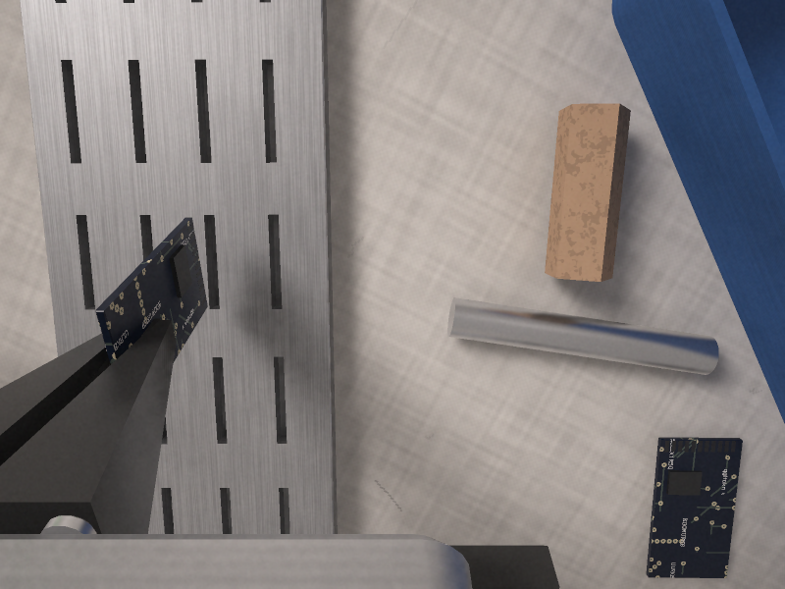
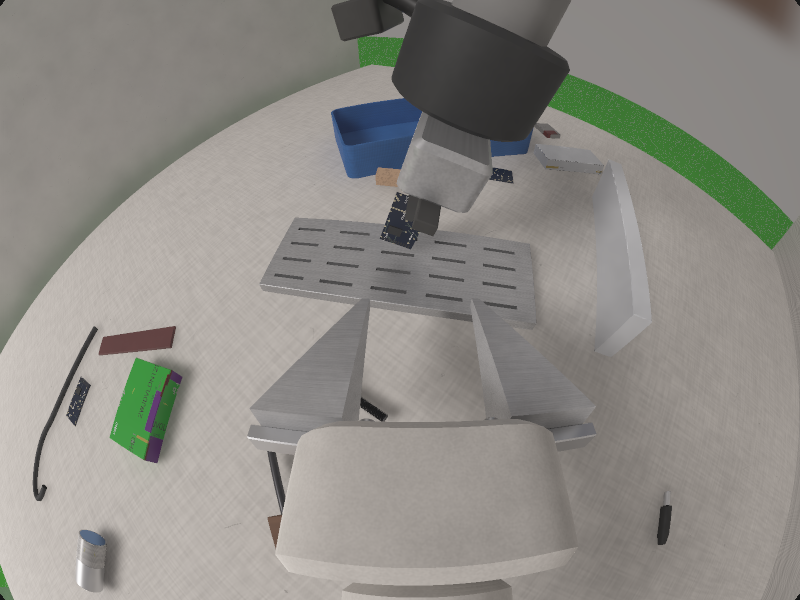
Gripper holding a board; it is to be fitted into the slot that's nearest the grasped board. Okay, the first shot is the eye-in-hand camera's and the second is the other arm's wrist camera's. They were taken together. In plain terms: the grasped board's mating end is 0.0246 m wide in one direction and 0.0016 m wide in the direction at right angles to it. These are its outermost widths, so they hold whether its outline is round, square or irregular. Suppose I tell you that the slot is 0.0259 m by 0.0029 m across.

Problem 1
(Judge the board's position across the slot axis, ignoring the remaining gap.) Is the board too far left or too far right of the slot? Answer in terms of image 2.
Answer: left
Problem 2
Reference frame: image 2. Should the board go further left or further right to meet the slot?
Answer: right
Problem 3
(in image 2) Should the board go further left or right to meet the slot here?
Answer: right
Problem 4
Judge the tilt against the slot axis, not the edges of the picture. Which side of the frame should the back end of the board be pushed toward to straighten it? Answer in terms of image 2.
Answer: Left
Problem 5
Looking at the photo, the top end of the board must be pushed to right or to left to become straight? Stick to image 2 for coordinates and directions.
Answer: left
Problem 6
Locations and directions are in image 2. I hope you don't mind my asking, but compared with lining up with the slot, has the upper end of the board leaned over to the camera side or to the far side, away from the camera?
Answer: Camera side
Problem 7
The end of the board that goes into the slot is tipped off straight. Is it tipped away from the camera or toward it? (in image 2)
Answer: away
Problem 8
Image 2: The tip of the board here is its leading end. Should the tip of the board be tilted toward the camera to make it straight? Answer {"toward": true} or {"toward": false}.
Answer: {"toward": true}
